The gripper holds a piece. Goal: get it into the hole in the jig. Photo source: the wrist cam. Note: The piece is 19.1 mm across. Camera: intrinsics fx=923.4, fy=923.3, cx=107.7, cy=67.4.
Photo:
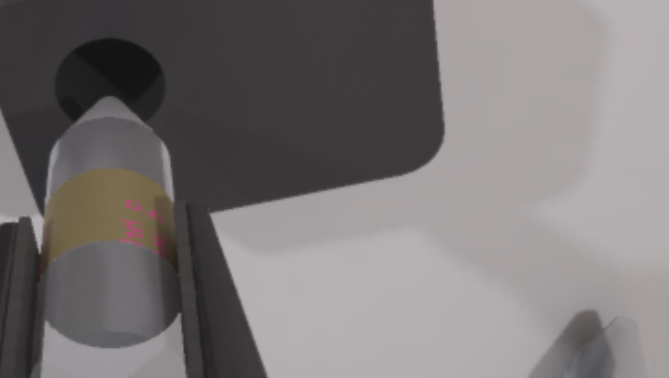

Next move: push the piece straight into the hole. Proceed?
Yes. It's lined up and straight, so slide it straight in.
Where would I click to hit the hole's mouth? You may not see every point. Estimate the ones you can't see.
(110, 87)
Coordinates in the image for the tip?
(109, 108)
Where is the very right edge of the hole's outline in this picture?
(165, 87)
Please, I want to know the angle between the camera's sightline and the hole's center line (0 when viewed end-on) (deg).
32
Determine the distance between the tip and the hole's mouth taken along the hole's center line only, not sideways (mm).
8
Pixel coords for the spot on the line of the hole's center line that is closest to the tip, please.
(109, 110)
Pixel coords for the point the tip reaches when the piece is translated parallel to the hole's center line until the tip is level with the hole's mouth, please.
(109, 84)
